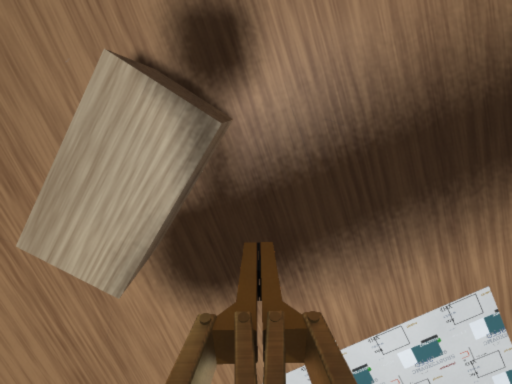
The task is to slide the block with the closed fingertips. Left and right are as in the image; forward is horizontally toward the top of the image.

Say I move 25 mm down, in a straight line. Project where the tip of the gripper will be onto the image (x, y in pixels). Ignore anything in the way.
(258, 238)

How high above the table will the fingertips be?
28 mm

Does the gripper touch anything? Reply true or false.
false
